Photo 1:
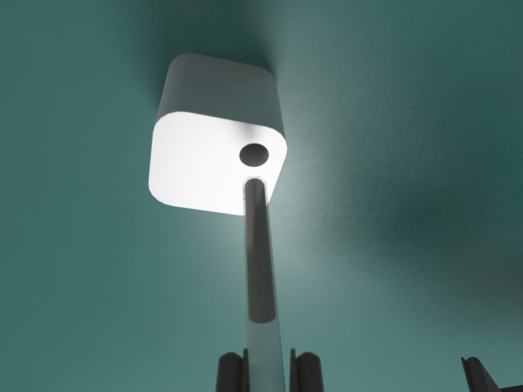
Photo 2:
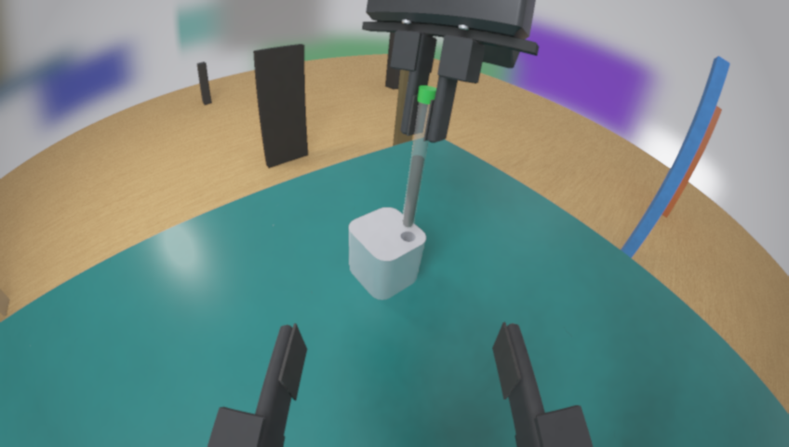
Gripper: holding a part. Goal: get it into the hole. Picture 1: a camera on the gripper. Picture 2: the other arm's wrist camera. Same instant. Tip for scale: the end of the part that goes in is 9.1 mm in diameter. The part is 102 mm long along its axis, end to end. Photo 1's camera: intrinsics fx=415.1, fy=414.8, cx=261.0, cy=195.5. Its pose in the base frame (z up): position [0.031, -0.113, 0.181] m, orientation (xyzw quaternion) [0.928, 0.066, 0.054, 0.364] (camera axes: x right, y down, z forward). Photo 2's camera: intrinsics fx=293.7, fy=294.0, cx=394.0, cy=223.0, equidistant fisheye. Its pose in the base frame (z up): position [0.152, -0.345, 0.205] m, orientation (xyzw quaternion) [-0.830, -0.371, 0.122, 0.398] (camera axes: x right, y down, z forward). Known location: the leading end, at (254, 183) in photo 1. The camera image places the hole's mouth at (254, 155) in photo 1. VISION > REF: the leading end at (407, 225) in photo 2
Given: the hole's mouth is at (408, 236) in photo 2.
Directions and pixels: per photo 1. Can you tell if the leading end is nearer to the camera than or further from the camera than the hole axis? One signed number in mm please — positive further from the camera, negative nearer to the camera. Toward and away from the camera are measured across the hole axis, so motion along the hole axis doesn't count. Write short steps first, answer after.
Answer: Photo 1: leading end at (254, 183), hole at (254, 155)
Photo 2: leading end at (407, 225), hole at (408, 236)
Let g be the gap along the axis, d the offset away from photo 1's camera, and s the offset to the right in photo 1
s ≈ -0.6 mm
In photo 1 it looks 10.6 mm out along the axis: 0.61 g + 0.79 d = 10.6
In photo 2 it looks 8.3 mm out along the axis: 0.73 g - 0.61 d - 0.3 s = 8.3
Solving: g = 13.6 mm, d = 2.9 mm
=> 2.9
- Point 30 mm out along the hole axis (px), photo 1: (257, 208)
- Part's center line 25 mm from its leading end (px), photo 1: (257, 233)
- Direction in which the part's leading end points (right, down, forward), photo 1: [-0.05, -0.68, 0.73]
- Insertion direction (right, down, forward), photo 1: [-0.05, -0.68, 0.73]
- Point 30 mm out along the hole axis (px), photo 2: (413, 206)
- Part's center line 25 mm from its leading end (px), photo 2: (411, 197)
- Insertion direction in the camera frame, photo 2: [-0.09, 0.75, 0.65]
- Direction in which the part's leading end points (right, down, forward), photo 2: [-0.09, 0.75, 0.65]
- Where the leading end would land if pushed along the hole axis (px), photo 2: (405, 238)
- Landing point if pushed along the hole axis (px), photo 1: (253, 161)

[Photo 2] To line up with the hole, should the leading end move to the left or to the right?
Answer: Right

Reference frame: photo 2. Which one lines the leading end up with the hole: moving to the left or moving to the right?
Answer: Right
